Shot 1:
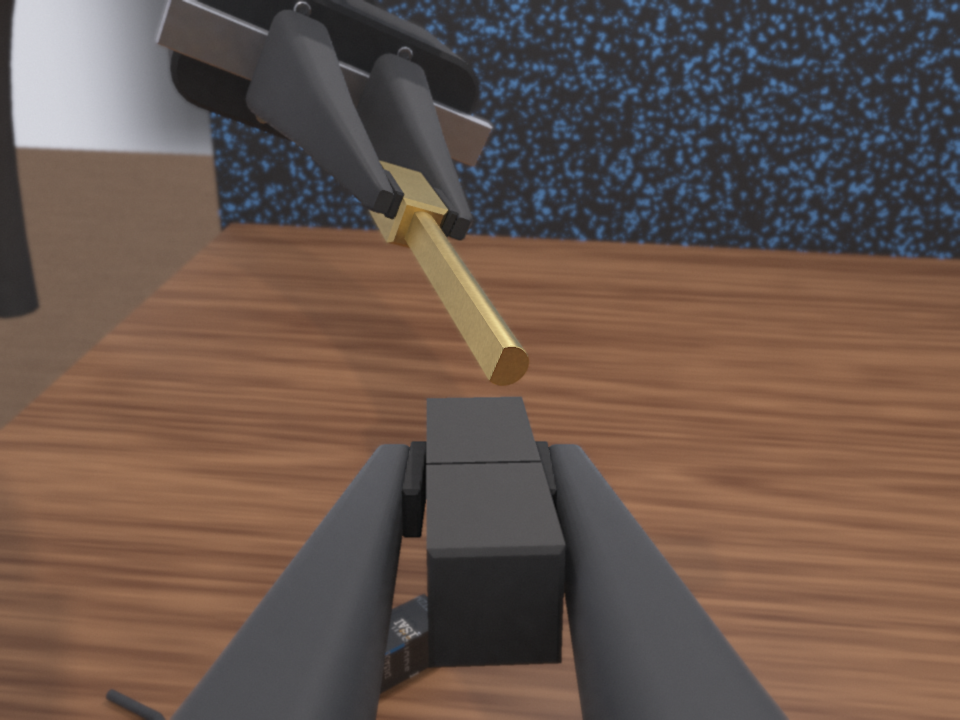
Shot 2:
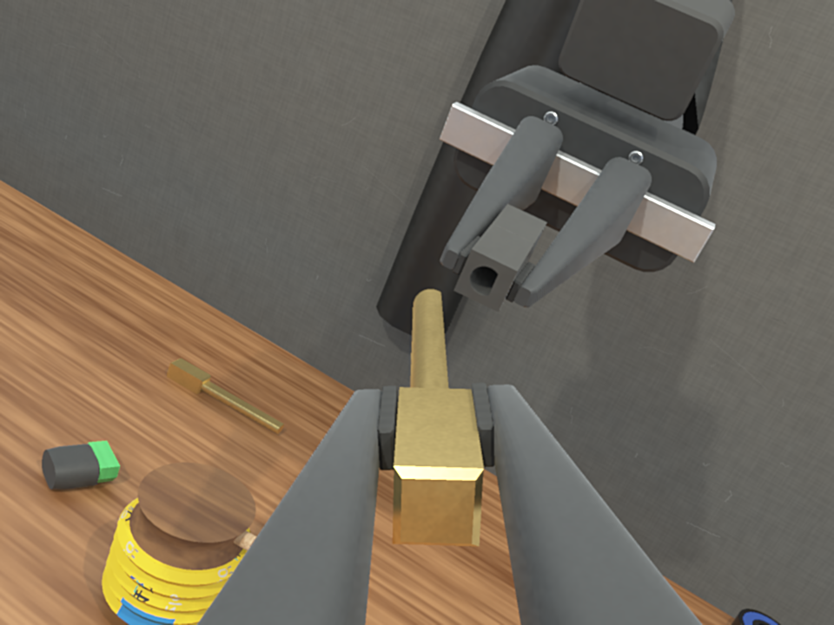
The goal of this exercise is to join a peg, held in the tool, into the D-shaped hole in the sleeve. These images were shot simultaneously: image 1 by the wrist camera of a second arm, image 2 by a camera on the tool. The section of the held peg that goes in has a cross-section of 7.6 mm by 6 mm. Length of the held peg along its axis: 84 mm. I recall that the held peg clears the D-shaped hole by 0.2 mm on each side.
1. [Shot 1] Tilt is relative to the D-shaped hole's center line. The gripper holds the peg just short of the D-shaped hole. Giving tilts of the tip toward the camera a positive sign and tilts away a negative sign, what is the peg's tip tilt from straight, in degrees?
-16°
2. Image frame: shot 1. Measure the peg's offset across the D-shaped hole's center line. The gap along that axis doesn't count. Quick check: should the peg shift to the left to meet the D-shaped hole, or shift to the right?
It should shift to the left.
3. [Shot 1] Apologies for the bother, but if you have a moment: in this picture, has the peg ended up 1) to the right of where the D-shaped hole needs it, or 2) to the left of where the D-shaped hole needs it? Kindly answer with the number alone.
1
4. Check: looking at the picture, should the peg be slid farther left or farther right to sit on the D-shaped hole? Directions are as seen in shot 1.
Farther left
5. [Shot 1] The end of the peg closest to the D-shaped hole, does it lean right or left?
It leans right.
